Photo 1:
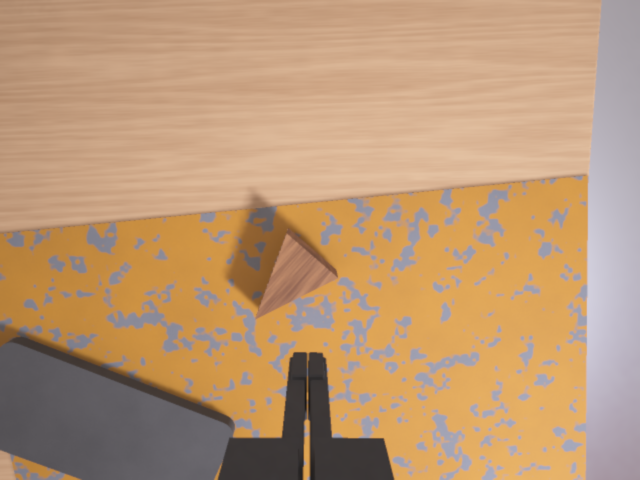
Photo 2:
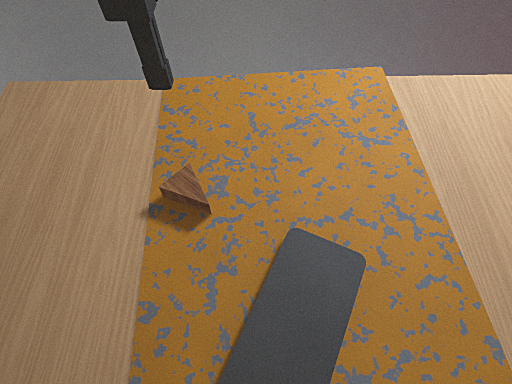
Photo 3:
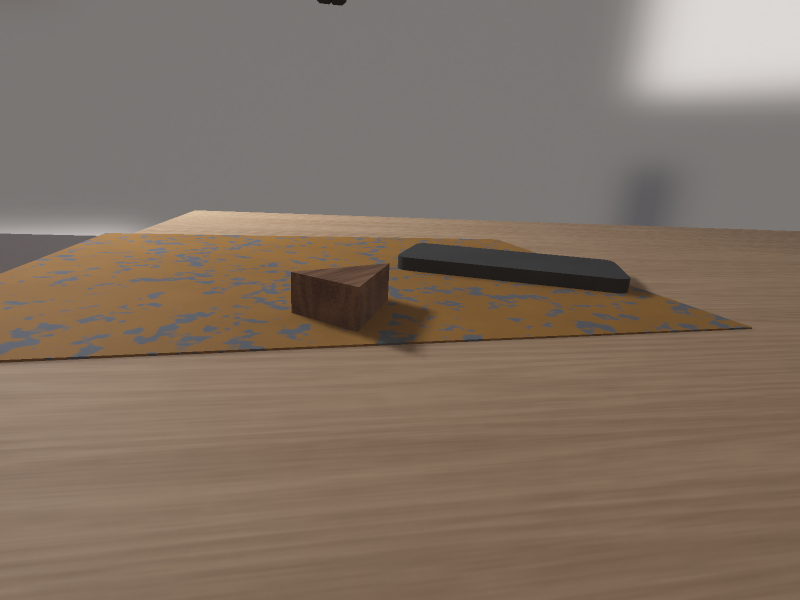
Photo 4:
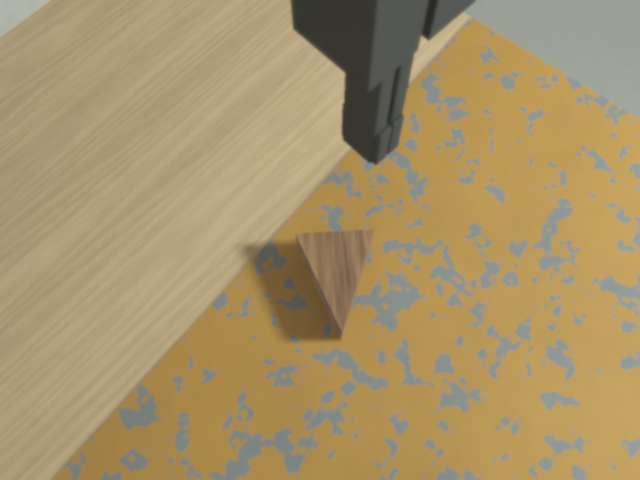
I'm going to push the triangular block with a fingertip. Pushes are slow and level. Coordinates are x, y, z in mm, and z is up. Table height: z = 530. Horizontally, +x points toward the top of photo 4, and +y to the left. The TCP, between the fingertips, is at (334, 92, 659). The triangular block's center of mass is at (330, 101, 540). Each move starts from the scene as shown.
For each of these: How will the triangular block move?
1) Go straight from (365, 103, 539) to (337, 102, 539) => It slides along with almost no turn.
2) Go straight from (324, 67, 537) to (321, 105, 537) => It slides, and turns clockwise by about 30° (seen from above).
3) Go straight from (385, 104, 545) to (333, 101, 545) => It slides along with almost no turn.
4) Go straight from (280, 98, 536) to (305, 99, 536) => It slides along with almost no turn.
